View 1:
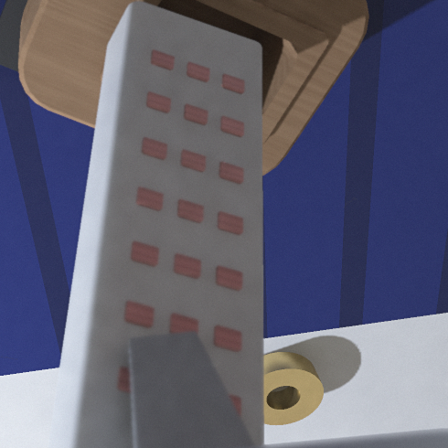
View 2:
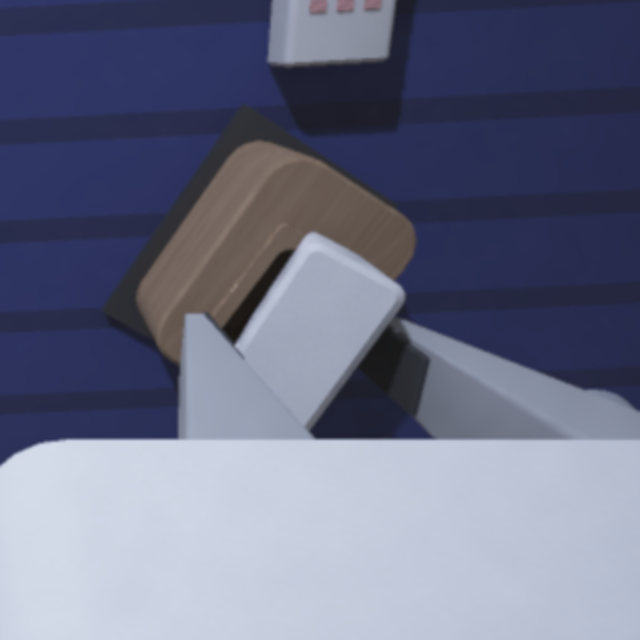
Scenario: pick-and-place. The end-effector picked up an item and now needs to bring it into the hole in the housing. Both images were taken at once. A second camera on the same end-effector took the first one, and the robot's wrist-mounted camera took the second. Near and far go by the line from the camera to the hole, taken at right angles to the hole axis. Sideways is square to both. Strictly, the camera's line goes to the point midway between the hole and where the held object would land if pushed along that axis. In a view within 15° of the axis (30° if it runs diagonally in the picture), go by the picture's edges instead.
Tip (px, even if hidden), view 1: (183, 44)
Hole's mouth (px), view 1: (213, 60)
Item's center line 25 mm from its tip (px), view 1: (177, 125)
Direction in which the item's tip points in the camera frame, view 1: [0.15, -0.85, 0.51]
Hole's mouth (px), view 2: (276, 309)
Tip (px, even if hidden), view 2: (305, 290)
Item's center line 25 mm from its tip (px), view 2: (305, 298)
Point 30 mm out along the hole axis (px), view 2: (316, 347)
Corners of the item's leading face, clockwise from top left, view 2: (311, 234), (358, 260), (299, 344), (255, 318)
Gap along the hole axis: 3.8 mm
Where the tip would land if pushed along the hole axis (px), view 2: (300, 286)
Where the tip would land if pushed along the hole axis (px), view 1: (180, 39)

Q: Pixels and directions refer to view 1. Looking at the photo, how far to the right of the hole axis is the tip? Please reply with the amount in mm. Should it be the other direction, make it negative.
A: -4.3

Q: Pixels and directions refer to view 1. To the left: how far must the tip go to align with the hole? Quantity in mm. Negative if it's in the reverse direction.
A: -4.3

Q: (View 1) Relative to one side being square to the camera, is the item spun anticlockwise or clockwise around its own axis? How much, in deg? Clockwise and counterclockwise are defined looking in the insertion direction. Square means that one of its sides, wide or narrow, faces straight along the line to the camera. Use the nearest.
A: 23° clockwise

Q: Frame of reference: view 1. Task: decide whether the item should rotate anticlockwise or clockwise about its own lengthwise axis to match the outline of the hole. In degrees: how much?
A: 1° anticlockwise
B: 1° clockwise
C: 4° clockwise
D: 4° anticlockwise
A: C

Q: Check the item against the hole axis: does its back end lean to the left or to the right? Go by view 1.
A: Left

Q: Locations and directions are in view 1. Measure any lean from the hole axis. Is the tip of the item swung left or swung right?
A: It's swung right.

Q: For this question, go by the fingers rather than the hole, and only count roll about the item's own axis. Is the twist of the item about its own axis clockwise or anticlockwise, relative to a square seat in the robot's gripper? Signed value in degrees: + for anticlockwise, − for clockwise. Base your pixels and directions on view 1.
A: -29

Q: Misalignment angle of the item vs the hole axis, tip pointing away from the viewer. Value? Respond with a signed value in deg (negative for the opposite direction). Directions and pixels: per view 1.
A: -17

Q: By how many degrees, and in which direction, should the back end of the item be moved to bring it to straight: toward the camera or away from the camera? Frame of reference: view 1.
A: 17°, toward the camera

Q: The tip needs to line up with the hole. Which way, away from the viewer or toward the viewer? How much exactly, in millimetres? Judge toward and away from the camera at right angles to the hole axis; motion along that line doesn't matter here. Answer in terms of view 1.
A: 9.3 mm away
